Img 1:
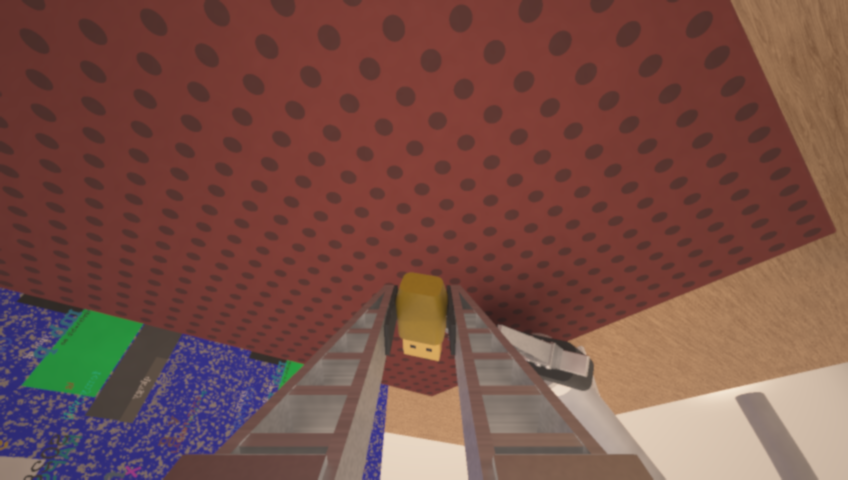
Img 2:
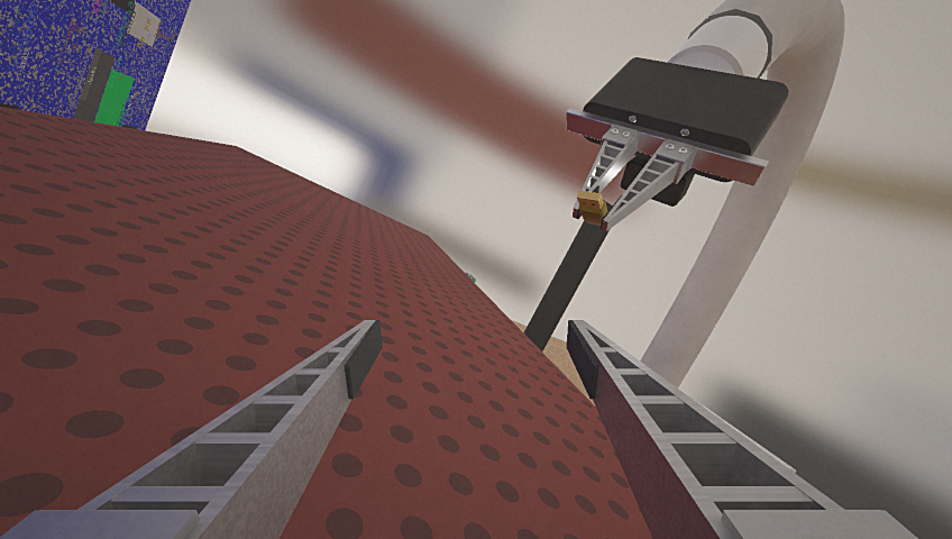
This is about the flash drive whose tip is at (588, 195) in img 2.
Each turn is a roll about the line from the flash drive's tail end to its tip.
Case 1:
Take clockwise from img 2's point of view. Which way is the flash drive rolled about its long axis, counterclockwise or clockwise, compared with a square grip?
Counterclockwise

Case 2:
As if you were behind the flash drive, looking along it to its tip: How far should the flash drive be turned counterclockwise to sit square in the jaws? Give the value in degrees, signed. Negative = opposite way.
13
